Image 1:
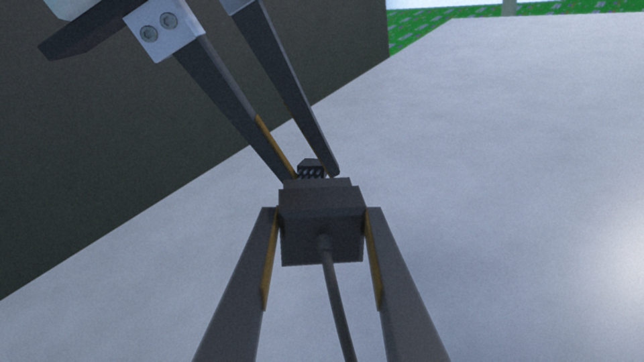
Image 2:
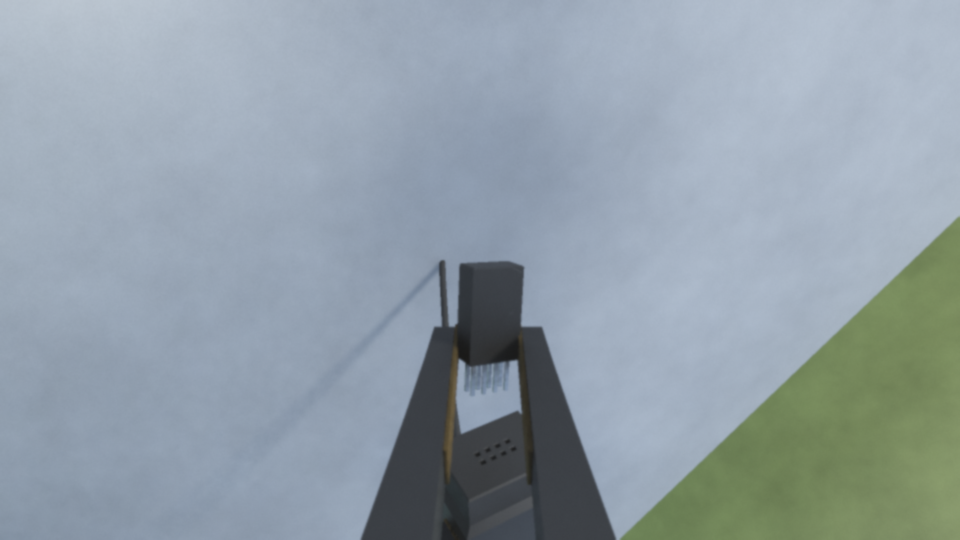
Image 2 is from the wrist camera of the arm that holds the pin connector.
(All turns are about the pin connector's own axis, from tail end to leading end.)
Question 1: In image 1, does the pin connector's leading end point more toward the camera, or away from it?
toward
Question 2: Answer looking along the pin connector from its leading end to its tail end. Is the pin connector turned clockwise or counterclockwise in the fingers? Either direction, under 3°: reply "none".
clockwise
